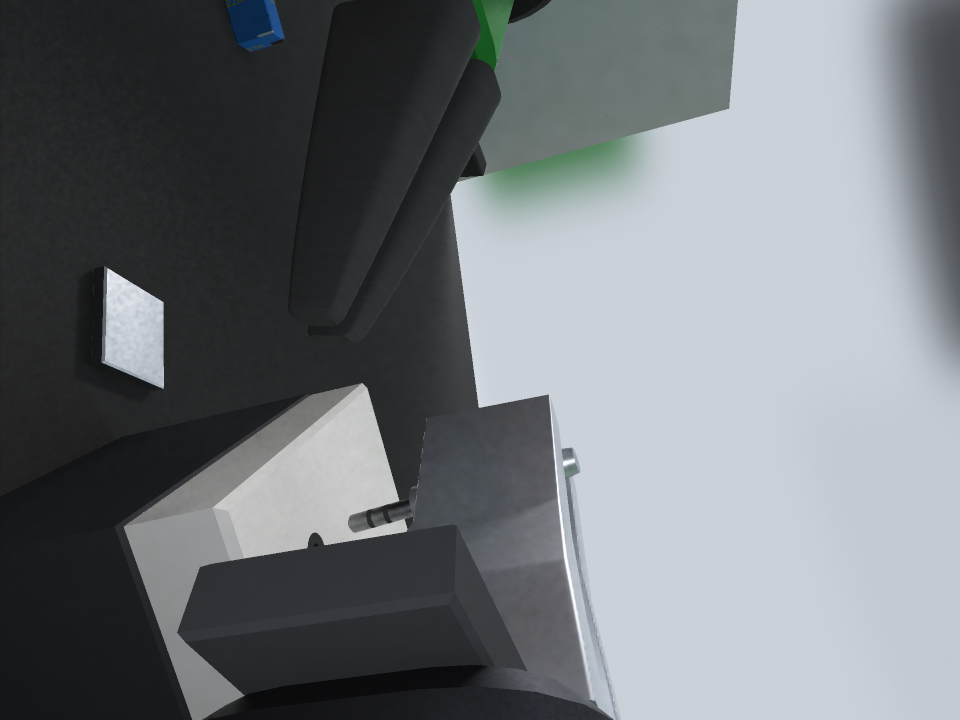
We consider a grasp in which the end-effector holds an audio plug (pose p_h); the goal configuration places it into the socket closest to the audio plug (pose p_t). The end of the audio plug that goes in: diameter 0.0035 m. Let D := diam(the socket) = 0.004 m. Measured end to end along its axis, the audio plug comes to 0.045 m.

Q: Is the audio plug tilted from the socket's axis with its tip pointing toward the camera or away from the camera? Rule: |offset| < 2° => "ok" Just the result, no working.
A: away

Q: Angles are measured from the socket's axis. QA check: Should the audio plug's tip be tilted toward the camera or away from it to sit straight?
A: The tip should be tilted 5.2° toward the camera.
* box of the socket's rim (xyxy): [312, 543, 321, 564]
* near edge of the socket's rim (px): (312, 555)
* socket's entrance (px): (317, 554)
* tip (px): (351, 524)

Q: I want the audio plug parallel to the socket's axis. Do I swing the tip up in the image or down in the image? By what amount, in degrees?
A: up, 4.1°

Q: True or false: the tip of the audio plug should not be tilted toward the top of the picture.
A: False

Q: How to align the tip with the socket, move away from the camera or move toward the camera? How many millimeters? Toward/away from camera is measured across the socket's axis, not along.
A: toward, 3 mm

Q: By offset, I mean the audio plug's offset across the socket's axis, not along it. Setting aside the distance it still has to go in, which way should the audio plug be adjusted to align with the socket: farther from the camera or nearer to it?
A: Nearer
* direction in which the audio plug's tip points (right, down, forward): [-0.93, 0.31, 0.21]
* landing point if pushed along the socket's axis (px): (321, 530)
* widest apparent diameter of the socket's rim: 22 px
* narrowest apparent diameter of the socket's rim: 9 px
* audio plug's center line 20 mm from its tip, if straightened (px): (450, 504)
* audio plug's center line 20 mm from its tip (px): (446, 497)
